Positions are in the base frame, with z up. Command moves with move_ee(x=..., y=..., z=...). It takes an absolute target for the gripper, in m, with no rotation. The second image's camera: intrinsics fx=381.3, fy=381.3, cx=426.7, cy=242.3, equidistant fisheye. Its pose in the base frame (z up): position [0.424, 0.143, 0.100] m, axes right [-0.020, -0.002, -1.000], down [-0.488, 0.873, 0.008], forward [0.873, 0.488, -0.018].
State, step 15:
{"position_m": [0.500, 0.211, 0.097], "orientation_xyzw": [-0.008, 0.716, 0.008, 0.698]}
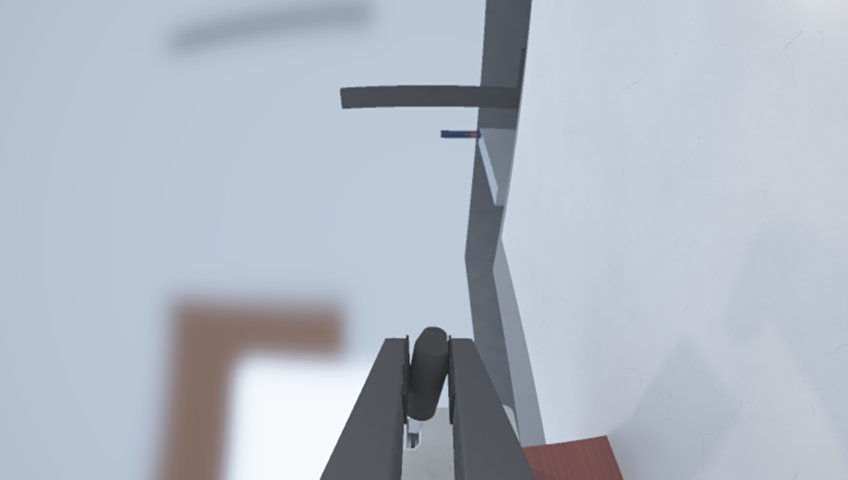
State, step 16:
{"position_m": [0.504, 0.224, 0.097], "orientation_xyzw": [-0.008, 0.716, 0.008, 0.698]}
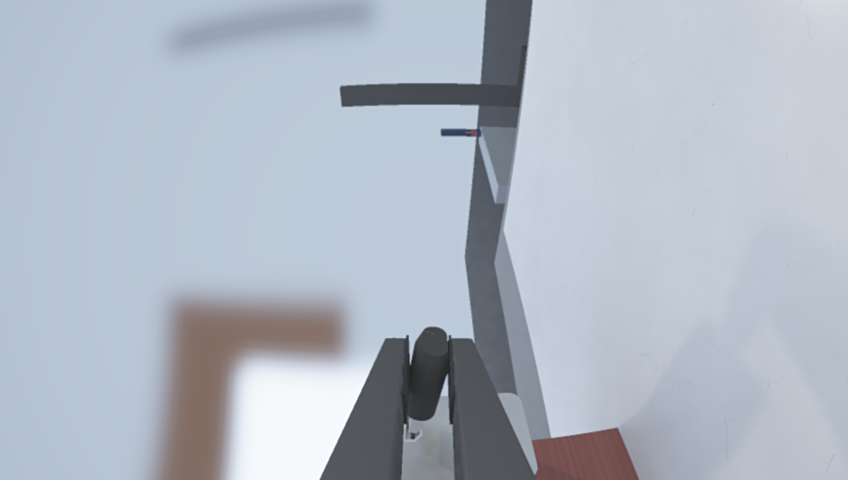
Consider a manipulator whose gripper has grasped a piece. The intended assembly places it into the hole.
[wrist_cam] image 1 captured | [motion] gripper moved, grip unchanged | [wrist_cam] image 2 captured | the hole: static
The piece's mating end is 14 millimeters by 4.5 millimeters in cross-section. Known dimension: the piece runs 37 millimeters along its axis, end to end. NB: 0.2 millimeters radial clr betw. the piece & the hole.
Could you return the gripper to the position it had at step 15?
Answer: move_ee(x=0.500, y=0.211, z=0.097)
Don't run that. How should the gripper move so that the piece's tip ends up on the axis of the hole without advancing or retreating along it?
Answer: move_ee(x=0.507, y=0.224, z=0.098)
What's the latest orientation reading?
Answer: [-0.008, 0.716, 0.008, 0.698]
